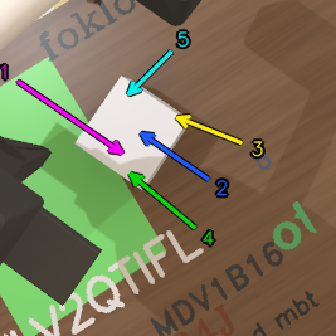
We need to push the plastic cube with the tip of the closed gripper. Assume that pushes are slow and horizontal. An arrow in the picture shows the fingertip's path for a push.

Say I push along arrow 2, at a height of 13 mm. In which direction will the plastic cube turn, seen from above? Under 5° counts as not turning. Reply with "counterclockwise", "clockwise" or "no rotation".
no rotation
